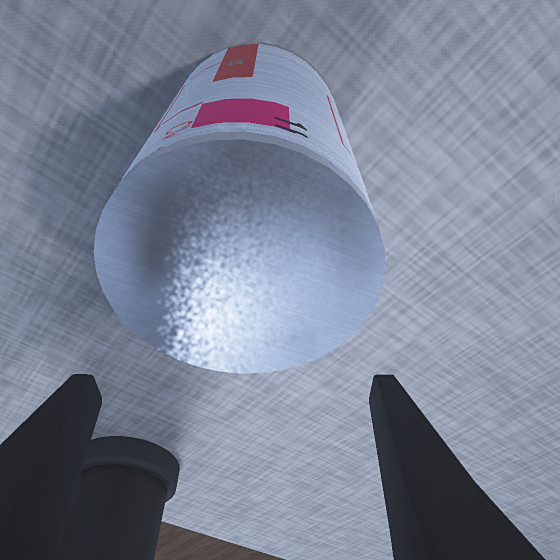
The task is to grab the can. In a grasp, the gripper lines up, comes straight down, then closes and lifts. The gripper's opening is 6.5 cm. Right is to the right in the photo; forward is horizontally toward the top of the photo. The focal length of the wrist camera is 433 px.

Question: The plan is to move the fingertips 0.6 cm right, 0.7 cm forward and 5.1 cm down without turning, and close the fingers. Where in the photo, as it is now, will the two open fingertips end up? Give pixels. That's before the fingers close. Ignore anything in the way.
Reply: (164, 244) and (366, 244)

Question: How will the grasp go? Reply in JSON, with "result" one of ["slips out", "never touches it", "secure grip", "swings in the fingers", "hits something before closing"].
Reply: {"result": "hits something before closing"}
